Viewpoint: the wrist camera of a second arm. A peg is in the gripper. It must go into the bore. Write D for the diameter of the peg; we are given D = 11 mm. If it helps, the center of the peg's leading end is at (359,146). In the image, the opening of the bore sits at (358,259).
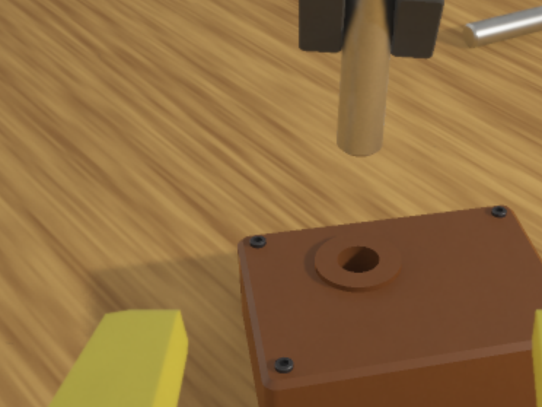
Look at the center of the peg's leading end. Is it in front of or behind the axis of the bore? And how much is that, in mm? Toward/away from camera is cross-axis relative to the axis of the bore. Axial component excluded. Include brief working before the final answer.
Lower end at (359,146), bore at (358,259)
Gap along the axis ≈ 38.4 mm
Pushed straight in, it lands at (357,271)
Its miss has a component of 12.6 px toward the viewer
Scale that way ≈ 2.4 px/mm
Offset = 12.6 / 2.4 = 5.2 mm
Answer: in front, 5.2 mm

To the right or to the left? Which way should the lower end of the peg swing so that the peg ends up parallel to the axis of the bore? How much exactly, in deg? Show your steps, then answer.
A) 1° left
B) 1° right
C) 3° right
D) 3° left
Lower end at (359,146)
30 mm back along its center line: (367,32)
If it were straight, that would be at (360,32)
The difference has a component of 7.2 px to the right
At about 4.5 px/mm, that's 7.2 / 4.5 = 1.6 mm
Its tail end leans asin(1.6 / 30) = 3° that way, so its lower end points to the left
Answer: C

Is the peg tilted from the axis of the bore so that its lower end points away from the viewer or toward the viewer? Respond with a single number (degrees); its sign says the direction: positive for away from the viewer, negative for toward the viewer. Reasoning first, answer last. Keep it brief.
If it were straight, the peg would be seen about 58° from end-on
It's seen about 58° from end-on
Its tail end leans 58 - 58 = 0°
Answer: 0
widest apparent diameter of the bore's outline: 43 px
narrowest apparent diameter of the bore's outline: 26 px
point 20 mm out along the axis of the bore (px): (359,197)
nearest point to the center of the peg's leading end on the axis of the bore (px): (359,135)
